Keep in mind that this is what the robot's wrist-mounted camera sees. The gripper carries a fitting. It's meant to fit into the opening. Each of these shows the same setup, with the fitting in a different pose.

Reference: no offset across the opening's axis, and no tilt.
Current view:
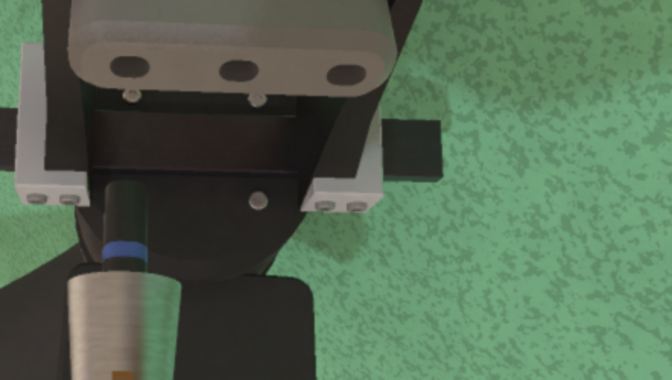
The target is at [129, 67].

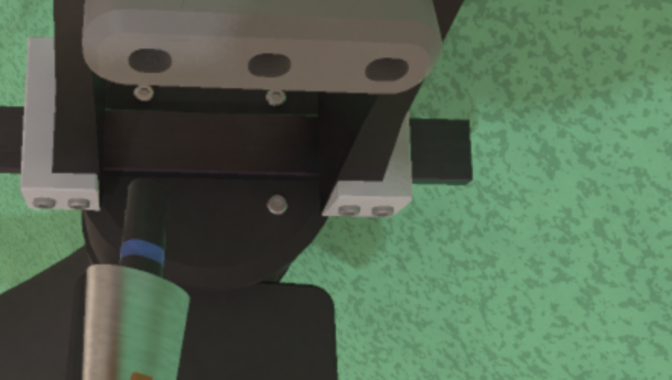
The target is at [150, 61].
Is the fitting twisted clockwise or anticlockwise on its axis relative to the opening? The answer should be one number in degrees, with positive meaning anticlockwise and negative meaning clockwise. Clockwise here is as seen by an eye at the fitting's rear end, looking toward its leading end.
-28
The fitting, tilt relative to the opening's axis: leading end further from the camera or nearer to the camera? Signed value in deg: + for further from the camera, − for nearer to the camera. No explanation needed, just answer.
0
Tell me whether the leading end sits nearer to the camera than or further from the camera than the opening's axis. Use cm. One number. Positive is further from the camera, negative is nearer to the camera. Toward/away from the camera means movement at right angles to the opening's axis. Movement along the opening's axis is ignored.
0.89

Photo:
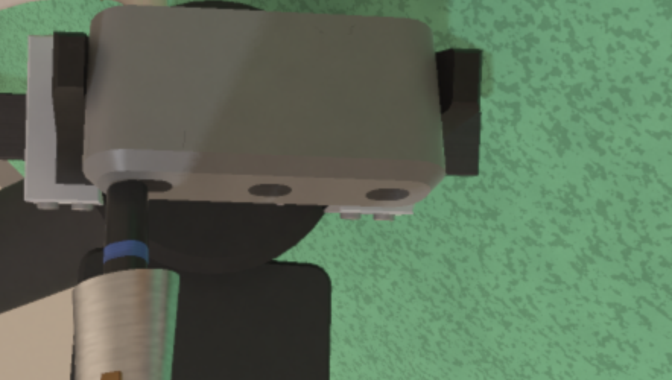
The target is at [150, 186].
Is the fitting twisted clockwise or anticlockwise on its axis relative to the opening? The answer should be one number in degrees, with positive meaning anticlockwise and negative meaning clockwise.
24
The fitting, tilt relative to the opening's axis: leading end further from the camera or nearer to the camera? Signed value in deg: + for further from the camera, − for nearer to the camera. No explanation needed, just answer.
14
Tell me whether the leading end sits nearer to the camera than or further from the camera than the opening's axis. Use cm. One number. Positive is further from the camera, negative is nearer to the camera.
-0.03

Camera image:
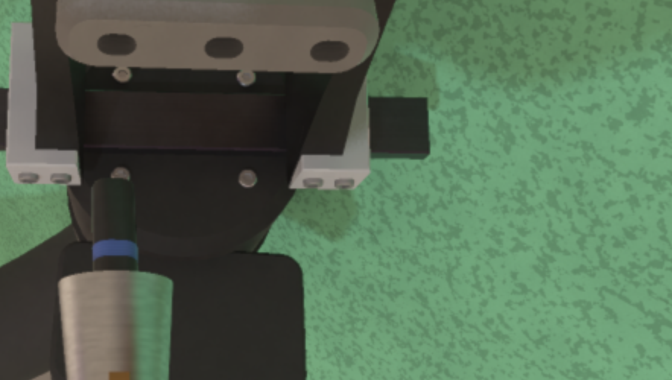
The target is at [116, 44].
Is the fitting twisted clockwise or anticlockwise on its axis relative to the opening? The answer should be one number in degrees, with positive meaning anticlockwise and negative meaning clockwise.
-2
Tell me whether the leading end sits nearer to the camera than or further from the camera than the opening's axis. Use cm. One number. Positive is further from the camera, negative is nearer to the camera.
-0.12

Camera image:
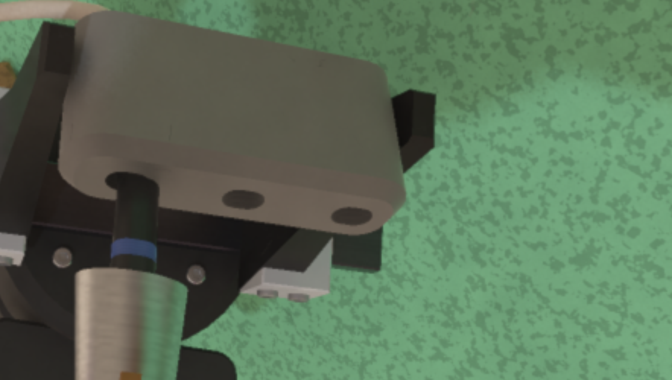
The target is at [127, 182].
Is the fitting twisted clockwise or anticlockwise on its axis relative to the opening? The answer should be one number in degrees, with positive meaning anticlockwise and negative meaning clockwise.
0
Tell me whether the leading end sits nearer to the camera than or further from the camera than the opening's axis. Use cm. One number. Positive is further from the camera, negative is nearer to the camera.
0.04

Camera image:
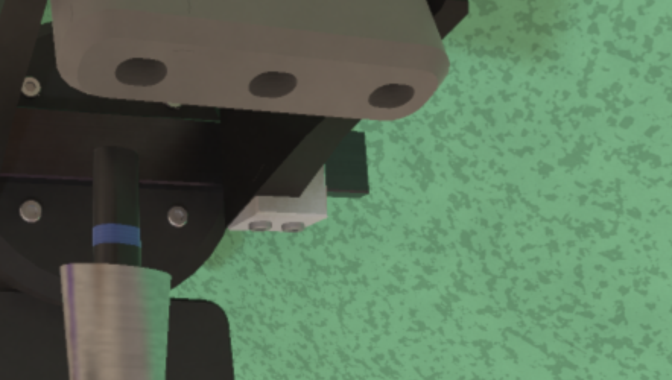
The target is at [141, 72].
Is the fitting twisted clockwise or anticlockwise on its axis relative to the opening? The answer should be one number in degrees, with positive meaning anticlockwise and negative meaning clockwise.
-15
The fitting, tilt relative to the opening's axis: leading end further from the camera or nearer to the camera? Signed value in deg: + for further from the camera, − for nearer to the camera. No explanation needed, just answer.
-15
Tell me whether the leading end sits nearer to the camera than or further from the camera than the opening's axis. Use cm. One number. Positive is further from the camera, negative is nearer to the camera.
1.10
